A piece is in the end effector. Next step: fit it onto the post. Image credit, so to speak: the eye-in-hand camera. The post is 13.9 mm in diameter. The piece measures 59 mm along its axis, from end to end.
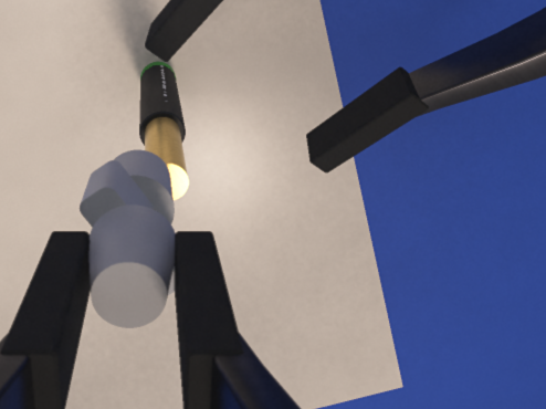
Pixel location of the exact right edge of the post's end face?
x=188, y=182
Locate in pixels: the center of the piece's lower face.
x=138, y=181
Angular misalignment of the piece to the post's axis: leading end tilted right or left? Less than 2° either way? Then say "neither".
neither
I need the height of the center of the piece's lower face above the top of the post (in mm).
2.0 mm
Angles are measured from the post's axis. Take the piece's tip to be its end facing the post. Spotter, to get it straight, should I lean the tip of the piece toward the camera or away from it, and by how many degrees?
Toward the camera, 9°
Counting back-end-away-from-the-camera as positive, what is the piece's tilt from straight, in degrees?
-9 degrees
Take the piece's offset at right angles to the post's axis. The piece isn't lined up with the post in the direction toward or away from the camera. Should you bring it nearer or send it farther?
Farther
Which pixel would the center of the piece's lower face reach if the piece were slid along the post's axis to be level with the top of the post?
x=138, y=177
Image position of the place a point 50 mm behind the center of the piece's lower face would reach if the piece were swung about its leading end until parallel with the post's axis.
x=135, y=298
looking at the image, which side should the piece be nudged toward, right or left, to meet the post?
right
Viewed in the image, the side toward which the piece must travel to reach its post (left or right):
Right
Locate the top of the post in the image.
x=166, y=182
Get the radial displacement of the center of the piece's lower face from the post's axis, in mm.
9.3 mm
